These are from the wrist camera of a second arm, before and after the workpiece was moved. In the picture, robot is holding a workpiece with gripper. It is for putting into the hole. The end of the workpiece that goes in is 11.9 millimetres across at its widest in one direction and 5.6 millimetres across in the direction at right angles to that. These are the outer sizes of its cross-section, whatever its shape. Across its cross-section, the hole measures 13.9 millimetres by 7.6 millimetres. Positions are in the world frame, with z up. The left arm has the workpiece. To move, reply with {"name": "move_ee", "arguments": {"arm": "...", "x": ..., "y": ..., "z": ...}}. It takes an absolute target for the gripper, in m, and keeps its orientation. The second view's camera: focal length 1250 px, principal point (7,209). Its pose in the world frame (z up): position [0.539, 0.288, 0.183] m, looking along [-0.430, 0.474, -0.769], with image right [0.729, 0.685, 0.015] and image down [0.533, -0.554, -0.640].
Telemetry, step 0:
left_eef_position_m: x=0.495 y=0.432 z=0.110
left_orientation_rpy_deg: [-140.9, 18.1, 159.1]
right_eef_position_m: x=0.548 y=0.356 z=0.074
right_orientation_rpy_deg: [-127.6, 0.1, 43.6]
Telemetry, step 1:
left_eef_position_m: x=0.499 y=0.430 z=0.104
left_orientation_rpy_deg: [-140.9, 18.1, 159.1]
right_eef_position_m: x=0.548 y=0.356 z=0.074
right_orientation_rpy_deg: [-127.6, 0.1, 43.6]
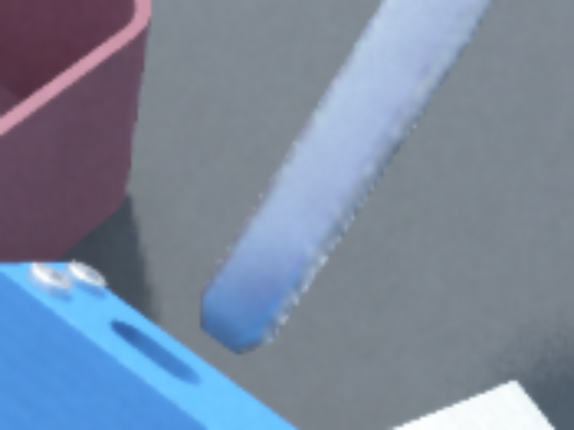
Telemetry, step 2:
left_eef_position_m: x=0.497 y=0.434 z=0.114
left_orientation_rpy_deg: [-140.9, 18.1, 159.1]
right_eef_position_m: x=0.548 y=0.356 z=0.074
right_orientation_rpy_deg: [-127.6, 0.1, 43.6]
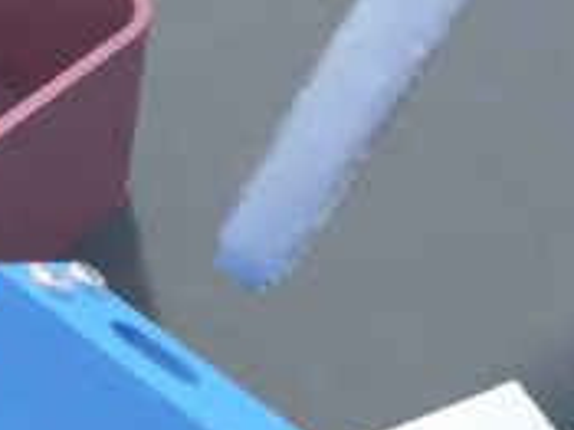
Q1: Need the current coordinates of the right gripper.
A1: x=0.548 y=0.356 z=0.074
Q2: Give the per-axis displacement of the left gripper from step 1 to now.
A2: x=-0.002 y=0.004 z=0.010
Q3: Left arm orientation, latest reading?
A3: [-140.9, 18.1, 159.1]
